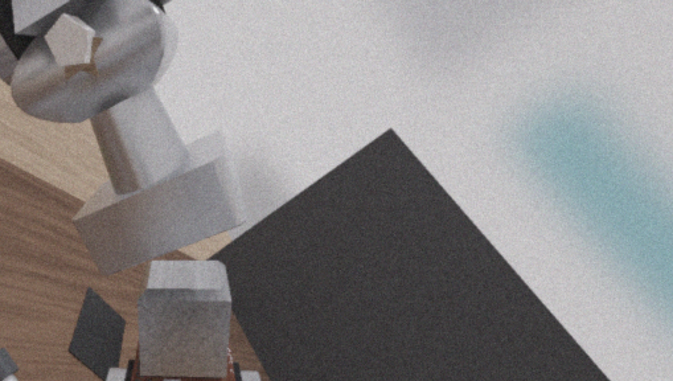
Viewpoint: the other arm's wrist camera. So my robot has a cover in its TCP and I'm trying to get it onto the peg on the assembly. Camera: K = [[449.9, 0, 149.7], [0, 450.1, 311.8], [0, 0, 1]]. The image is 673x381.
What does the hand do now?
Tilt the cover's back end 23° right, pivoting on its leading end. Roll it 3° counterclockwise, as seen from its back end. Move the cover 2.1 mm right and 6.7 mm away from the camera. Then slide it straight on.
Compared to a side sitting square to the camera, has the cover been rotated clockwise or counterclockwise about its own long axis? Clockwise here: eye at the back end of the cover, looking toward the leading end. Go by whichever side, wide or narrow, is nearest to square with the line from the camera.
clockwise
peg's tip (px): (184, 273)
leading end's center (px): (175, 225)
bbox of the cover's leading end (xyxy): [99, 180, 248, 279]
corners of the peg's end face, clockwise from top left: (152, 260), (217, 260), (222, 289), (146, 288)
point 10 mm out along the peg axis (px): (185, 233)
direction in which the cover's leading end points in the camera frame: [0.41, 0.81, 0.41]
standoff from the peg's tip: 13.9 mm
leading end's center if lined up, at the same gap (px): (185, 216)
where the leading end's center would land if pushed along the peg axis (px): (175, 285)
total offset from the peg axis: 7.0 mm
